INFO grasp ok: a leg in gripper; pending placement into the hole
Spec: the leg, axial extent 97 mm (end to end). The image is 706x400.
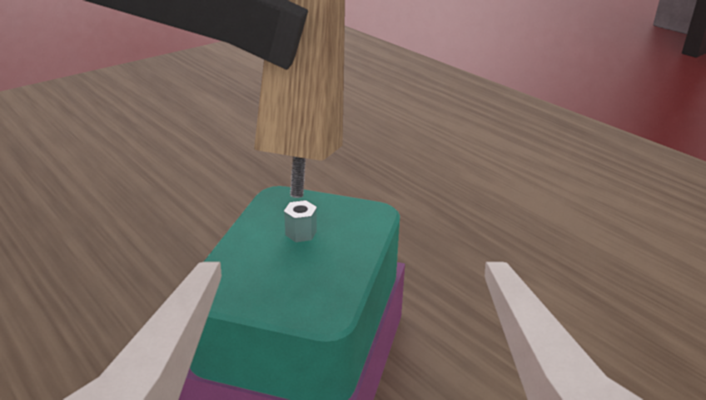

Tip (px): [296, 195]
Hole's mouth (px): [300, 209]
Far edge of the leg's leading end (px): [296, 193]
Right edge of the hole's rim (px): [307, 208]
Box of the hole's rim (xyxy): [293, 205, 307, 213]
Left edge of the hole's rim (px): [293, 209]
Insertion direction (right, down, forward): [-0.02, 0.85, 0.53]
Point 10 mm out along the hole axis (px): [299, 190]
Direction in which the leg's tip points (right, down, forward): [-0.09, 0.94, 0.33]
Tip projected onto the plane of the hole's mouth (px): [297, 213]
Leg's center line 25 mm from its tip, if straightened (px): [294, 144]
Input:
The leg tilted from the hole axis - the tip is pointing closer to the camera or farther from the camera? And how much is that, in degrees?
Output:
12 degrees closer
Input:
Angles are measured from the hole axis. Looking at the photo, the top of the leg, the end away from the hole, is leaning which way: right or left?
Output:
right
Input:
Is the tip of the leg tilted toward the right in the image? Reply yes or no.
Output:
no
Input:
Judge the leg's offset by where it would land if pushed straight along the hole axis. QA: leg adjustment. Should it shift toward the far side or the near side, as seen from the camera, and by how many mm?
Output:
Far side, 4 mm
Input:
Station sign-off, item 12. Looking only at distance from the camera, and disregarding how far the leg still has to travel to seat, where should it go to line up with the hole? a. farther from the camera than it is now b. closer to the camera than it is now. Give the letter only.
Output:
a
